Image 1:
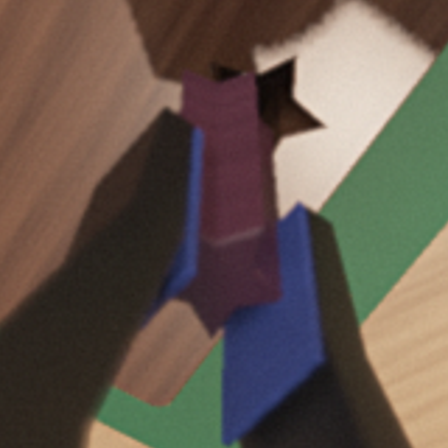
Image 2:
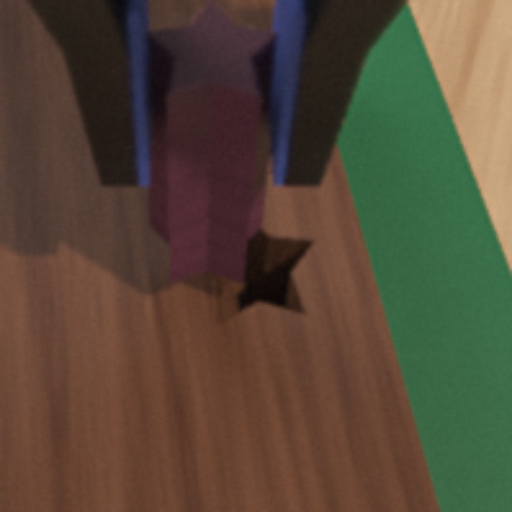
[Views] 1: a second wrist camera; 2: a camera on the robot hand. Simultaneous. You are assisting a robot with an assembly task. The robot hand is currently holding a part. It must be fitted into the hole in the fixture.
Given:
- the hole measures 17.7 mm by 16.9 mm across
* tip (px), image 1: [216, 112]
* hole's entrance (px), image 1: [256, 111]
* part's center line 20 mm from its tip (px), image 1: [215, 194]
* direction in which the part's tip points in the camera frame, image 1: [0.10, -0.40, 0.91]
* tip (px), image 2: [205, 243]
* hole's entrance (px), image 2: [251, 265]
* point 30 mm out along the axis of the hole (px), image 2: [266, 123]
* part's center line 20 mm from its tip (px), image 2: [209, 146]
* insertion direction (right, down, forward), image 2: [0.02, 0.63, 0.77]
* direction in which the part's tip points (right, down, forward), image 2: [0.02, 0.64, 0.77]
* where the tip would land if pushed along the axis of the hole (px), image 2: [205, 269]
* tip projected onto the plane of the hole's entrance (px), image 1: [217, 89]
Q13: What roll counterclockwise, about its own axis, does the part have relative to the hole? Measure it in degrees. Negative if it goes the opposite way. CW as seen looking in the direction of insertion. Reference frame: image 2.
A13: -7
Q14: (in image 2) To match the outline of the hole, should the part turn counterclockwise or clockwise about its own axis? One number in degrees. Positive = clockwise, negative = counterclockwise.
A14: -7
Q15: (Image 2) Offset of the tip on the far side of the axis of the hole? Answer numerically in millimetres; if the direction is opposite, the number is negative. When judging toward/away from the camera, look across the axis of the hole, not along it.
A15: -1.2
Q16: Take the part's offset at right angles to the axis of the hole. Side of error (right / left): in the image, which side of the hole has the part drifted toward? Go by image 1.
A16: Left
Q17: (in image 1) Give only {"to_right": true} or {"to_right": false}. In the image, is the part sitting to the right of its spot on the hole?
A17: {"to_right": false}
